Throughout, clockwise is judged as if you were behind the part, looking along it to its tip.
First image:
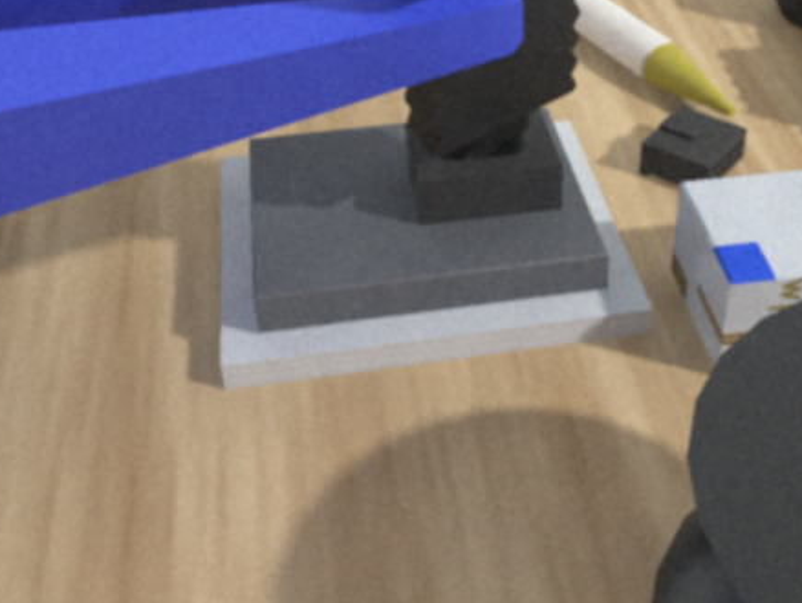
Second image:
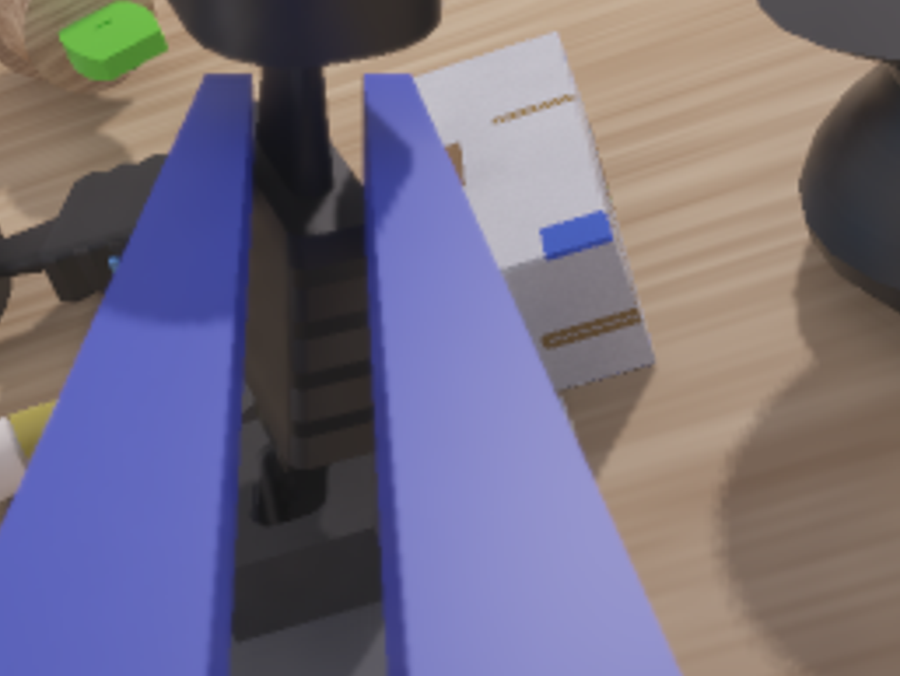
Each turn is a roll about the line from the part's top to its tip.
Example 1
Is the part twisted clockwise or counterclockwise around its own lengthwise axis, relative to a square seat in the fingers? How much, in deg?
counterclockwise, 20°
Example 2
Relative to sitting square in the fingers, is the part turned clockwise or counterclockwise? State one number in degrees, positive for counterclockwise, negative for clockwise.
20
